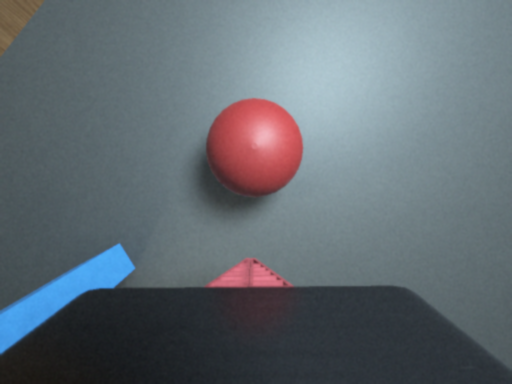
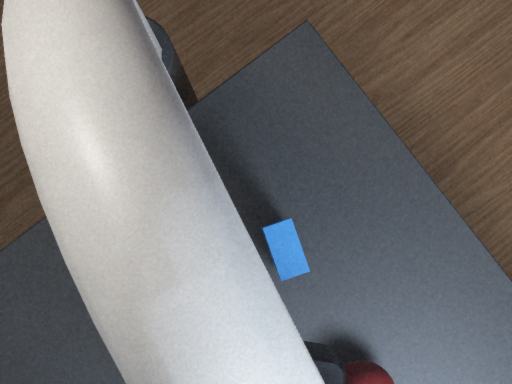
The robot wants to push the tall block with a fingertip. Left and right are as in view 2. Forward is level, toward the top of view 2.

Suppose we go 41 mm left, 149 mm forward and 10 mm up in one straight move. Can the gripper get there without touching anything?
No
